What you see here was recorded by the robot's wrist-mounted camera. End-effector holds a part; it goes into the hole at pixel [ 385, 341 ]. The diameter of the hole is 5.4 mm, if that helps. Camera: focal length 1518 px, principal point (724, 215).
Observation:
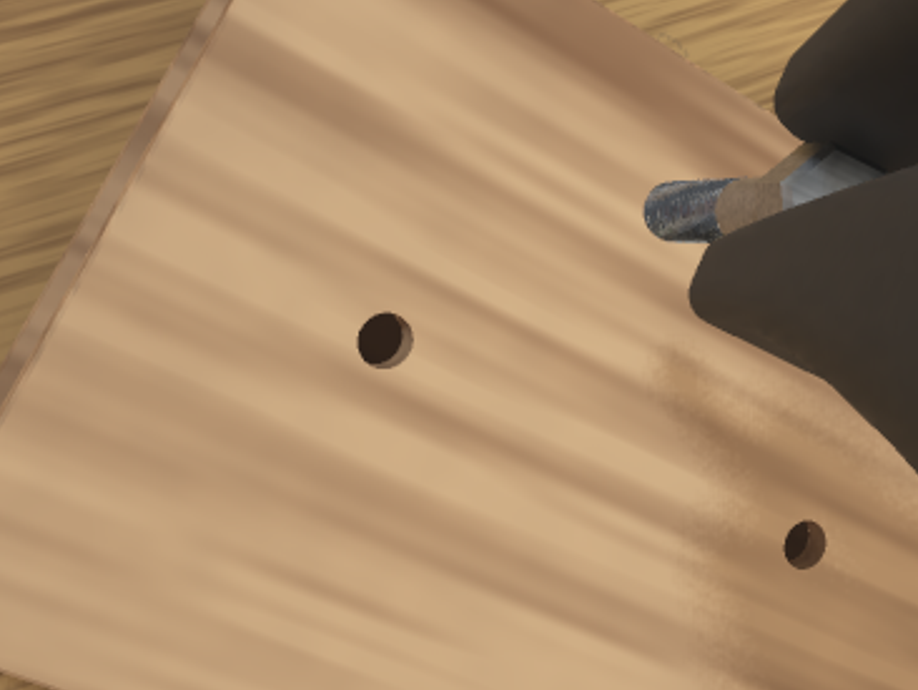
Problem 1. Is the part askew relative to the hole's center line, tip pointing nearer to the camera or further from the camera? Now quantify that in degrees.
Further, 5°
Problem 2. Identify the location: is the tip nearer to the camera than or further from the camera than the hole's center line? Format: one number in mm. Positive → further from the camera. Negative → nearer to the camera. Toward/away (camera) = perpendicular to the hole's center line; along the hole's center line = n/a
11.3
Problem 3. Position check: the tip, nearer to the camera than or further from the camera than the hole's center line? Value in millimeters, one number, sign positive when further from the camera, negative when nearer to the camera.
11.3
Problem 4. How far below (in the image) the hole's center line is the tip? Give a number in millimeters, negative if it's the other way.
-16.3
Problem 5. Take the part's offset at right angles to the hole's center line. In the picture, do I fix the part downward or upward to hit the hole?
Fix it downward in the picture.
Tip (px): (670, 211)
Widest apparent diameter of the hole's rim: 58 px
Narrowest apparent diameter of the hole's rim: 55 px
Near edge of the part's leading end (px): (643, 205)
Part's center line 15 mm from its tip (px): (747, 211)
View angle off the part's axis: 22°
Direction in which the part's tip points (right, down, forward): [-0.40, 0.00, 0.91]
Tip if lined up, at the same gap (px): (497, 385)
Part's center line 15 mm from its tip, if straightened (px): (760, 218)
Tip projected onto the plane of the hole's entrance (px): (530, 200)
